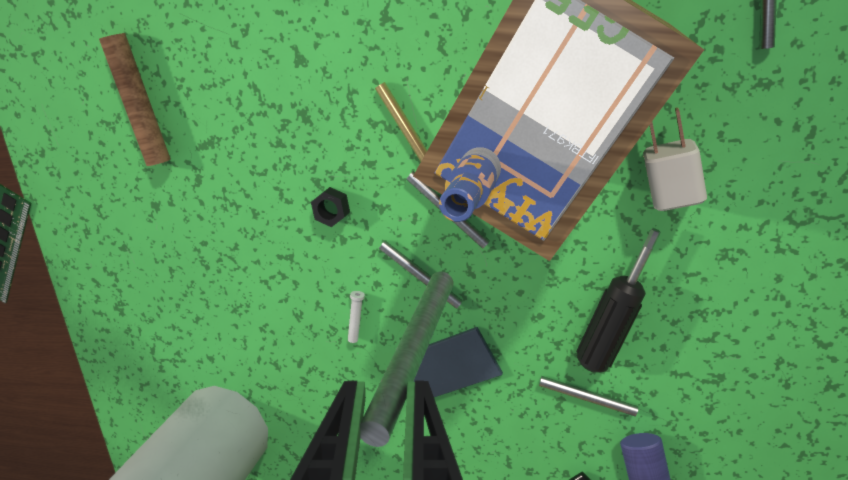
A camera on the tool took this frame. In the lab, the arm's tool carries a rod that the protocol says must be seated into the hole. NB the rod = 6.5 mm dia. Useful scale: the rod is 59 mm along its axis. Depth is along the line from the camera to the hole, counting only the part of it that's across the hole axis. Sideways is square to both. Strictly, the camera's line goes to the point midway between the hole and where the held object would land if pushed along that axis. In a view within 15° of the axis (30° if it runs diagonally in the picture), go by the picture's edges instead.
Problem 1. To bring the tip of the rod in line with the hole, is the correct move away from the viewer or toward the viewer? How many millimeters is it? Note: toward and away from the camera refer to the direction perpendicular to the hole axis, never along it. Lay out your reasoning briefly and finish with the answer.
Tip at (441, 281), hole at (456, 205)
Gap along the axis ≈ 24.3 mm
Pushed straight in, it lands at (459, 248)
Its miss has a component of 35.1 px away from the viewer
Scale that way ≈ 3.04 px/mm
Offset = 35.1 / 3.04 = 11.5 mm
Answer: toward, 11.5 mm
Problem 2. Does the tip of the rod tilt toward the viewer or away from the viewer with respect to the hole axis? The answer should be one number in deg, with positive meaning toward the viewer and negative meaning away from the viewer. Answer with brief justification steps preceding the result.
If it were straight, the rod would be seen about 29° from end-on
It's seen about 33° from end-on
Its rear end leans 33 - 29 = 4° away from the viewer, so its tip points toward the viewer
Answer: 4
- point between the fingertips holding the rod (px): (386, 389)
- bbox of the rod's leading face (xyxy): [430, 271, 453, 292]
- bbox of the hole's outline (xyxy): [444, 194, 467, 216]
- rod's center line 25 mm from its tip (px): (418, 334)
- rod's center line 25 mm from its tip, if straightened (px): (418, 326)
